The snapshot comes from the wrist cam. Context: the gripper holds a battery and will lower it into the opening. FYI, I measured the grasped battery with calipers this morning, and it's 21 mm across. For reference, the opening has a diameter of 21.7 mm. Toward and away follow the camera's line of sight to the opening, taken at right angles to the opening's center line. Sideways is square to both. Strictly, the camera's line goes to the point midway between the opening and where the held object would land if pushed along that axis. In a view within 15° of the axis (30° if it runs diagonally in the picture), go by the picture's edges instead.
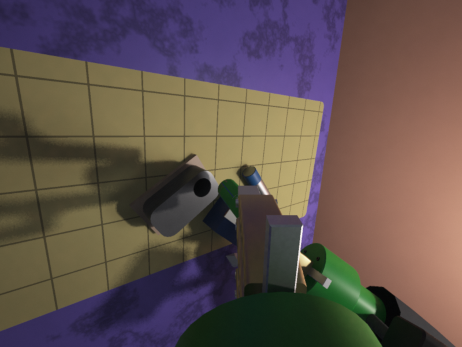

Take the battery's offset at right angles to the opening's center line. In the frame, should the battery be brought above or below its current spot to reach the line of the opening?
Below
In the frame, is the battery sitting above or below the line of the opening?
Above
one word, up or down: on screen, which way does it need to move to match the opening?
down
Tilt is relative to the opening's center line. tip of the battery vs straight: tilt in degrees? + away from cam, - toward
+6°
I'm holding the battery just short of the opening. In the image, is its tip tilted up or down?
Up
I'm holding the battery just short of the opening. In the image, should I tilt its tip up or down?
Down
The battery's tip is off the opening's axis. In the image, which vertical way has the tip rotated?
Up
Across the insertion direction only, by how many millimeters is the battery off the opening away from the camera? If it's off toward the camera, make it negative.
+9.6 mm
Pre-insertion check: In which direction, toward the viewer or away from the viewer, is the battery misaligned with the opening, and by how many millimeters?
Away from the viewer, 9.6 mm
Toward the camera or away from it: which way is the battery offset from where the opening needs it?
Away
